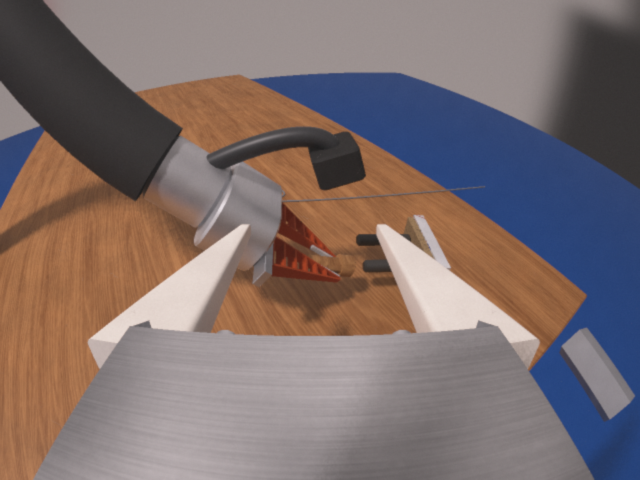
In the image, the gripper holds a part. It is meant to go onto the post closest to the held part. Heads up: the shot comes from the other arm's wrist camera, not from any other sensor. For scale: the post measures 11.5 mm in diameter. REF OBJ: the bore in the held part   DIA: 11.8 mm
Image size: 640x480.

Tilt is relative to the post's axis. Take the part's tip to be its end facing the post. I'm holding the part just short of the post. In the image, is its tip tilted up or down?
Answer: Down
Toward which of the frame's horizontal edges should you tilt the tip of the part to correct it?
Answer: Toward the top edge
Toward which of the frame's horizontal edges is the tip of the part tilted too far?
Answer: Toward the bottom edge
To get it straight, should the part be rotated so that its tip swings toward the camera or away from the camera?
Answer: Toward the camera
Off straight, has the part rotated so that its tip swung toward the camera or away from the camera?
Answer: Away from the camera
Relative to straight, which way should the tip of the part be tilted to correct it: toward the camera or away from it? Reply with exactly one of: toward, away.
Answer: toward
